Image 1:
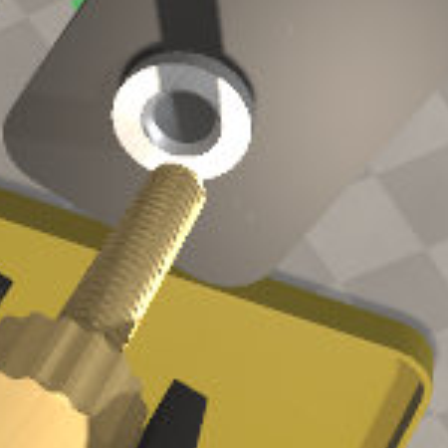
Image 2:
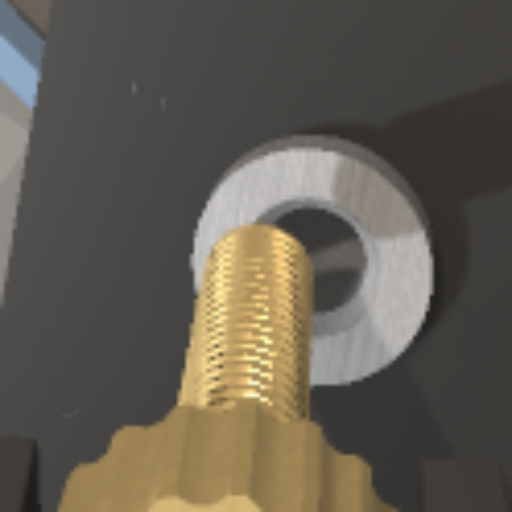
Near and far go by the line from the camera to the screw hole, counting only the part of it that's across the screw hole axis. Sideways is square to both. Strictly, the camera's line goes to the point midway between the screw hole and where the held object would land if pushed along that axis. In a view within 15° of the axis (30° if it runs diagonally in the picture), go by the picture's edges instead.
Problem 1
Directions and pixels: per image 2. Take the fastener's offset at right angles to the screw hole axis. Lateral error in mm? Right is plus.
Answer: -4.5 mm

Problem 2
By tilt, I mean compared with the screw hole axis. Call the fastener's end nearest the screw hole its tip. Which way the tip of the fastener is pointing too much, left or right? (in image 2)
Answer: It points too much to the left.

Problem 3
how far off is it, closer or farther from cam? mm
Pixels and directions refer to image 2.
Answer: closer, 2.6 mm
